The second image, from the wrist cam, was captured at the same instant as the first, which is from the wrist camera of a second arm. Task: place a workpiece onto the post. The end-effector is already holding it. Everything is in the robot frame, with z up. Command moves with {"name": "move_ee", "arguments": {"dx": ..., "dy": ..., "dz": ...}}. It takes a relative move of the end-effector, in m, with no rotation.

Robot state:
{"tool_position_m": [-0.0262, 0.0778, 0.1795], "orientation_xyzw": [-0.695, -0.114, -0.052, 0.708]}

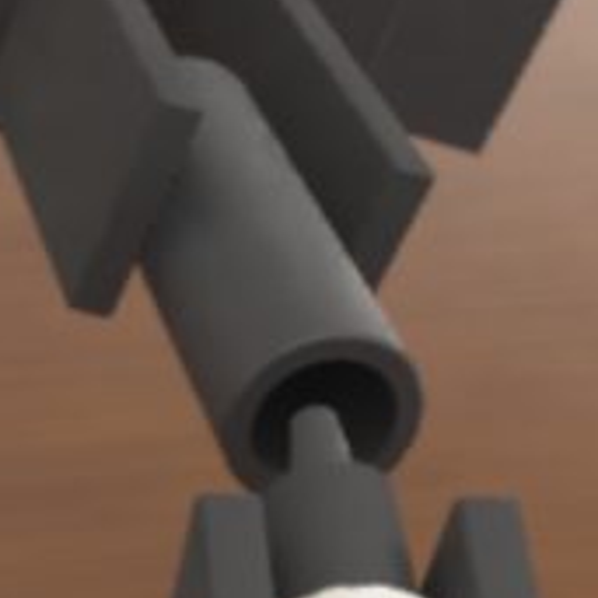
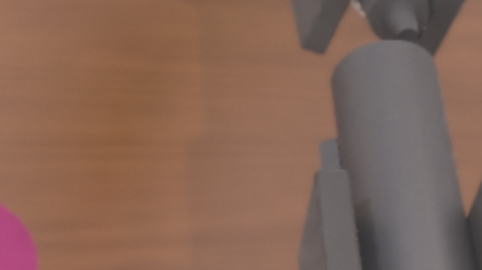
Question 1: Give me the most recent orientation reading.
[-0.695, -0.114, -0.052, 0.708]
